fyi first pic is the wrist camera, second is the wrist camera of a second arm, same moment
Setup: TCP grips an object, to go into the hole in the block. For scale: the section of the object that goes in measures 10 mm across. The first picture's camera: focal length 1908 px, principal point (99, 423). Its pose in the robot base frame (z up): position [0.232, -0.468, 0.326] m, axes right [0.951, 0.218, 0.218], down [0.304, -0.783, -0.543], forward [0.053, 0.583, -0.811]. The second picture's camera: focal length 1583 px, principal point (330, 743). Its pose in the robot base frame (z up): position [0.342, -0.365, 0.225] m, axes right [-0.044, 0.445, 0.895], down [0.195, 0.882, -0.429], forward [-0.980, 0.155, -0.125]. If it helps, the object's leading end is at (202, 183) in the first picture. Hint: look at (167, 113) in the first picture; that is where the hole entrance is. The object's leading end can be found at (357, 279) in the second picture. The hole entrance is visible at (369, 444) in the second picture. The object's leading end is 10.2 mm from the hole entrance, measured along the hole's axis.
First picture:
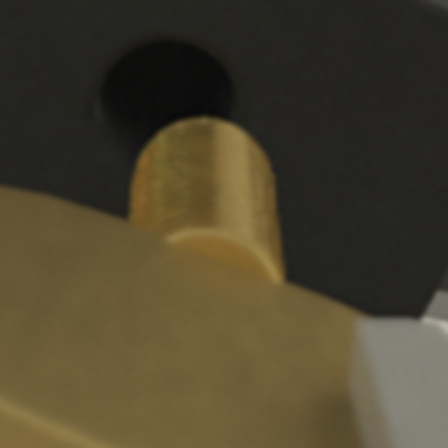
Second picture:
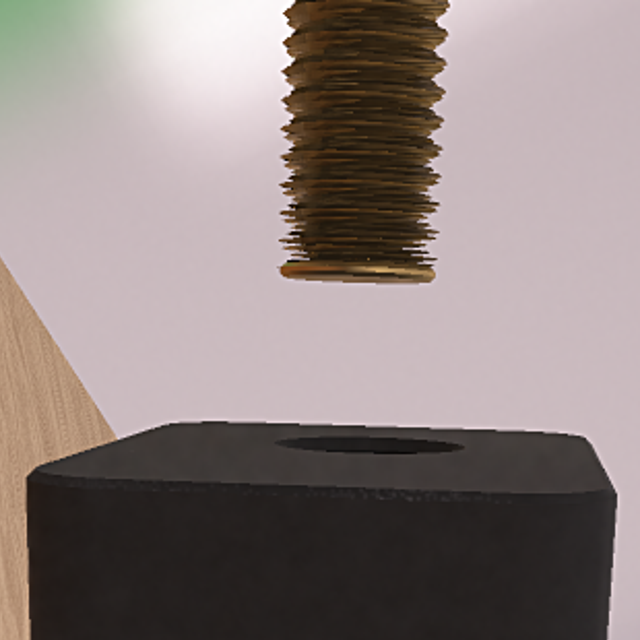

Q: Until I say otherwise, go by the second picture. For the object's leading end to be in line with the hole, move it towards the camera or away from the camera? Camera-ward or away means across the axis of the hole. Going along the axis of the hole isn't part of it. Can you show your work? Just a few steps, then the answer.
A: The second picture: tip at (357, 279), hole at (369, 444)
The first picture: tip at (202, 183), hole at (167, 113)
Let g be the gap along the axis, d the offset away from the second picture's camera, and s the offset to the right in the second picture
s ≈ -1.1 mm
In the second picture it looks 10.0 mm out along the axis: 1.0 g + 0.08 d = 10.0
In the first picture it looks 2.3 mm across the axis (right is positive): -0.95 d + 0.32 s = 2.3
Solving: g = 10.2 mm, d = -2.8 mm
Answer: away
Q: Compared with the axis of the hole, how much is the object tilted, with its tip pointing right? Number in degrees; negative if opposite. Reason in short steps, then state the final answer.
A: Tip at (357, 279)
10 mm back along its center line: (363, 106)
If it were straight, that would be at (361, 105)
The difference has a component of 1.5 px right
At about 16.7 px/mm, that's 1.5 / 16.7 = 0.1 mm
Its back end leans asin(0.1 / 10) = 1° that way, so its tip points left
Answer: -1
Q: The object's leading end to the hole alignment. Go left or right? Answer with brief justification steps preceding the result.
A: Tip at (357, 279), hole at (369, 444)
Gap along the axis ≈ 10.2 mm
Pushed straight in, it lands at (352, 448)
Its miss has a component of 16.8 px left
Scale that way ≈ 15.61 px/mm
Offset = 16.8 / 15.61 = 1.1 mm
Answer: right
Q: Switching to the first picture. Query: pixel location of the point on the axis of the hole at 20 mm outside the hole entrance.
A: (170, 208)
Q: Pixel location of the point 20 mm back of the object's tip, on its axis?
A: (203, 290)
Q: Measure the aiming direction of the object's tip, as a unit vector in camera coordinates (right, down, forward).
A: [0.05, -0.44, 0.90]
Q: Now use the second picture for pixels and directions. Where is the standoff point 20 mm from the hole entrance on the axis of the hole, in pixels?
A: (379, 115)
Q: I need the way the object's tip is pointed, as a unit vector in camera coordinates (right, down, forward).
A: [-0.03, 0.97, 0.24]
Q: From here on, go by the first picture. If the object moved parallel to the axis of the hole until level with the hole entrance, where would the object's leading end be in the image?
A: (198, 136)
